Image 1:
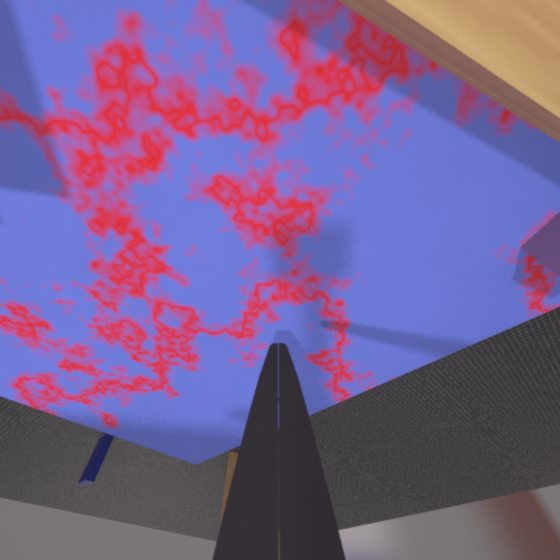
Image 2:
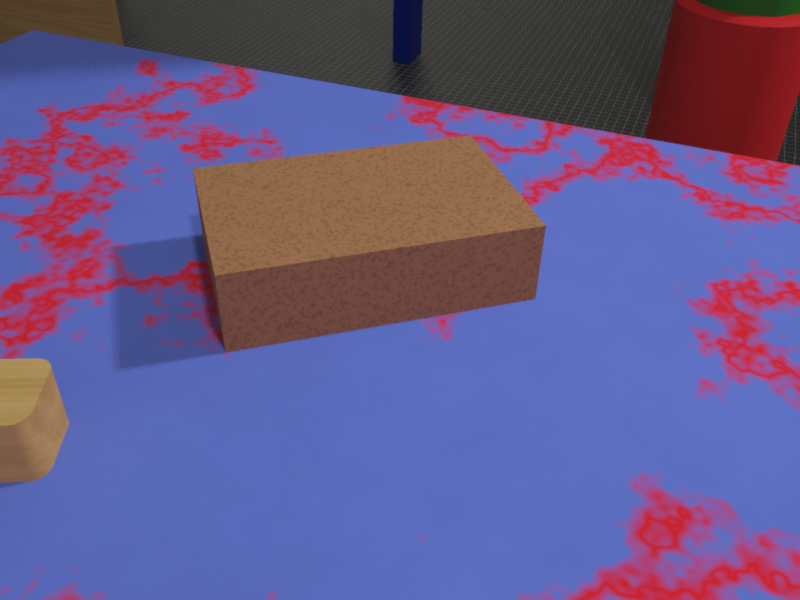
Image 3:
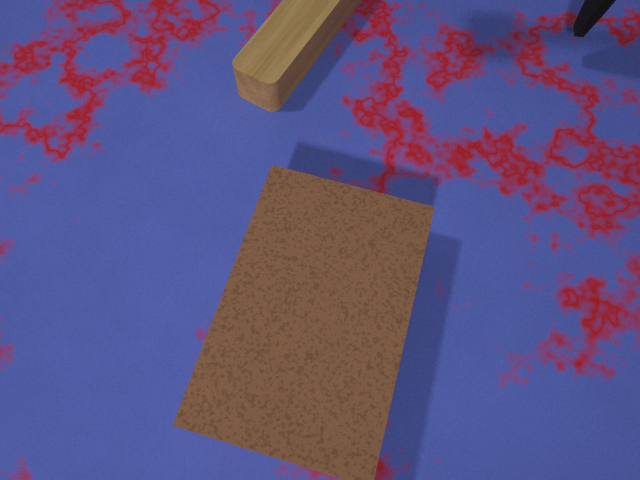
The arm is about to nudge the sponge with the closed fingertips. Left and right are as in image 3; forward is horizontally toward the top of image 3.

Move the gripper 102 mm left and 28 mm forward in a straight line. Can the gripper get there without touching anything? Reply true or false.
true
